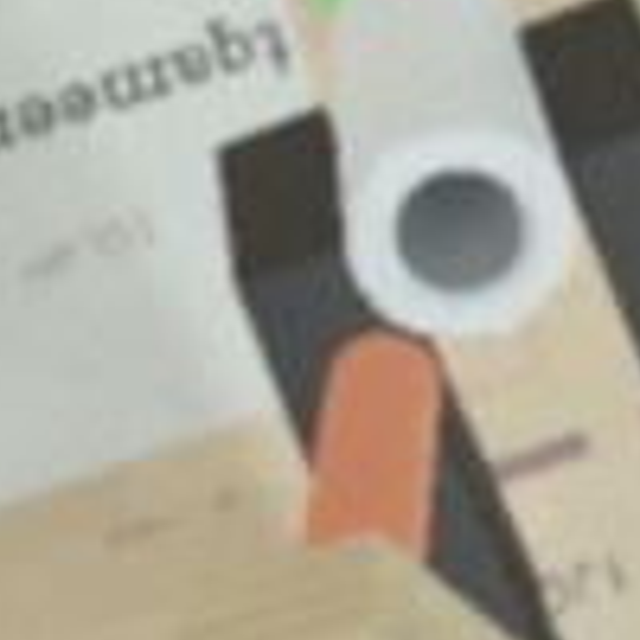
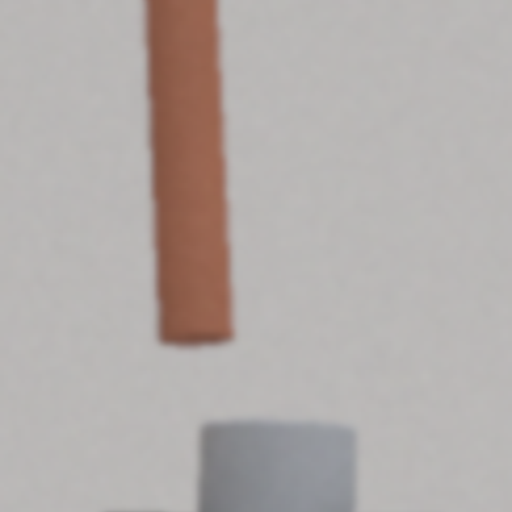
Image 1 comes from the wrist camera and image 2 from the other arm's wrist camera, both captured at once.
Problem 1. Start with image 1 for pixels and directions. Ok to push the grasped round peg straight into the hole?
No. Swing the grasped round peg's back end 5° to the right, pivoting on its tip. Shift the grasped round peg 5.6 mm to the right and 6.0 mm nearer to the camera. Then slide it straight in.
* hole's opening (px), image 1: (460, 235)
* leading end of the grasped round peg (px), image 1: (384, 385)
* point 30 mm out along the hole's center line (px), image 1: (498, 436)
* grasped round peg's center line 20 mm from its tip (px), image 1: (364, 530)
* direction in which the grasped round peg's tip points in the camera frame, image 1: [0.09, -0.33, 0.94]
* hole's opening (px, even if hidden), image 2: (279, 425)
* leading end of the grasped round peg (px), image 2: (196, 340)
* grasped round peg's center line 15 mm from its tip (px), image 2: (188, 168)
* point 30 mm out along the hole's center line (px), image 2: (290, 88)
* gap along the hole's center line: 6.7 mm
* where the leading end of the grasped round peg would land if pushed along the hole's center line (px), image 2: (193, 419)
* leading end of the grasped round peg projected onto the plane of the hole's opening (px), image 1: (380, 342)
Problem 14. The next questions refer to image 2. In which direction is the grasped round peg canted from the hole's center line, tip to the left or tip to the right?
right
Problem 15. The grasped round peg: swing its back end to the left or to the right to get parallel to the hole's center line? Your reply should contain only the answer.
right
